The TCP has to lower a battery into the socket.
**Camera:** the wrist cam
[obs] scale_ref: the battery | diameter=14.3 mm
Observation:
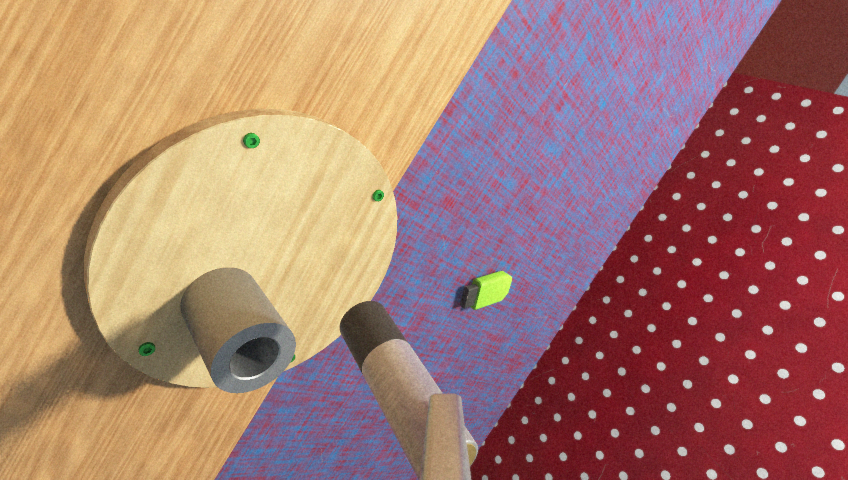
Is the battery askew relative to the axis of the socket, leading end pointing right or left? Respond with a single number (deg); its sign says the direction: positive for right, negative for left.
8

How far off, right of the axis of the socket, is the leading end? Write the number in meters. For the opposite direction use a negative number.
0.0313

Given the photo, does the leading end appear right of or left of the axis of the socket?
Right

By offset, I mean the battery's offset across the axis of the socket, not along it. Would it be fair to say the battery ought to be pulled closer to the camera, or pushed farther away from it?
pushed

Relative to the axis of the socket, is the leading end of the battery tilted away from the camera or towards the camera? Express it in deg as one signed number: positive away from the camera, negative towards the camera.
3

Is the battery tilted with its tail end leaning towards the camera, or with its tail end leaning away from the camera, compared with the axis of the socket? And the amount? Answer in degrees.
Towards, 3 degrees

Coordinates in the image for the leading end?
(362, 320)

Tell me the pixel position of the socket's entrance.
(255, 358)

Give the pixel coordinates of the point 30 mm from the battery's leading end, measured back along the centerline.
(408, 396)

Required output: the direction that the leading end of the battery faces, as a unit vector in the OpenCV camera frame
[-0.48, -0.48, 0.73]

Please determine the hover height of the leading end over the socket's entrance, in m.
0.0259 m

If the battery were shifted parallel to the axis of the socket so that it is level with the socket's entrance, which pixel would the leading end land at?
(321, 275)

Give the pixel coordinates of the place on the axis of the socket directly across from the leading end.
(288, 414)
